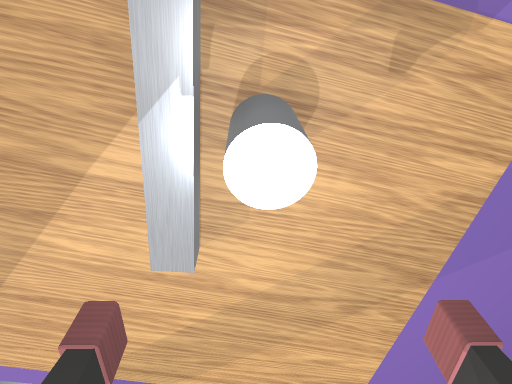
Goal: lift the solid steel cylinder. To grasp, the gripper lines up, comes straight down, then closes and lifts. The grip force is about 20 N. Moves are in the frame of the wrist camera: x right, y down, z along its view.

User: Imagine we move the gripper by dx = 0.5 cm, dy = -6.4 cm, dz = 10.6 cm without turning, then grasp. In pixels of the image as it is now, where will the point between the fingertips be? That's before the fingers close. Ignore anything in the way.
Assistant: (274, 149)

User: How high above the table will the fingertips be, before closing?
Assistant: 3.7 cm

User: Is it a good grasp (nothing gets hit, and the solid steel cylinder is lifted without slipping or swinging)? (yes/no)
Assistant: yes
